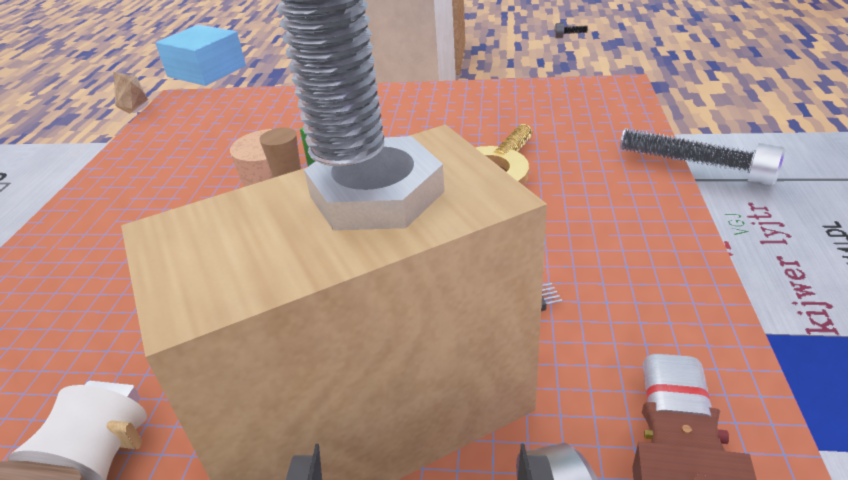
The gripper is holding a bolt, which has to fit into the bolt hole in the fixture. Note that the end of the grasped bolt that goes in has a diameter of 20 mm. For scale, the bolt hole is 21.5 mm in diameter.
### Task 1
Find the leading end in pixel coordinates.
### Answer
(347, 147)
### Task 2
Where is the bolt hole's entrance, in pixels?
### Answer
(372, 166)
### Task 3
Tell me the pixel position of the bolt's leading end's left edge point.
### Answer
(311, 153)
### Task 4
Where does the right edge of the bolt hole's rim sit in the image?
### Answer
(413, 160)
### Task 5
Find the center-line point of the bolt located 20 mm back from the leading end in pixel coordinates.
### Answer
(333, 72)
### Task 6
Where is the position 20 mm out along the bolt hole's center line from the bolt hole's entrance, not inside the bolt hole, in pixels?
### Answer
(361, 94)
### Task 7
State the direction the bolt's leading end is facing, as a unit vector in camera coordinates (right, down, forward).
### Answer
[0.08, 0.79, 0.61]
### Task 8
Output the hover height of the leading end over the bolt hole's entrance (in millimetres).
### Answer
5.8 mm
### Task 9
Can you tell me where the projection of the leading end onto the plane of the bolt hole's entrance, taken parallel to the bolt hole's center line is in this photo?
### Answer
(350, 167)
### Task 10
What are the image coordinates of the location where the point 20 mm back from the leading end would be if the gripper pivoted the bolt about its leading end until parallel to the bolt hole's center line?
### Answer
(333, 72)
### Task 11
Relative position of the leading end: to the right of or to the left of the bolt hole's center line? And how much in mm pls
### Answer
left, 5.7 mm
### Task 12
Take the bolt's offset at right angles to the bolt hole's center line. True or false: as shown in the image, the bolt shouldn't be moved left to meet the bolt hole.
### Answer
True
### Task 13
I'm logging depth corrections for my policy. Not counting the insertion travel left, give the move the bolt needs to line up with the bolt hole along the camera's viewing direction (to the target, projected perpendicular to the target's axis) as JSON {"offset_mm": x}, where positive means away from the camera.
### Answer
{"offset_mm": -1.2}
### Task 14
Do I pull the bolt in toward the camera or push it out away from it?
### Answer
Pull it in toward the camera, 1.2 mm.
